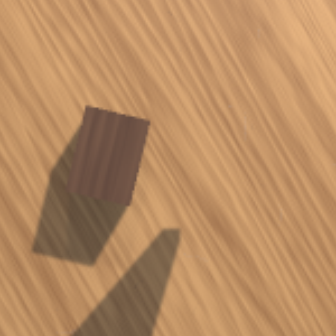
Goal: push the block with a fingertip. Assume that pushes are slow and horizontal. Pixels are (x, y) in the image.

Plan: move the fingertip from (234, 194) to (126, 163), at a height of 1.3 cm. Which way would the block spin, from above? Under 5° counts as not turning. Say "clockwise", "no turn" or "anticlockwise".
no turn
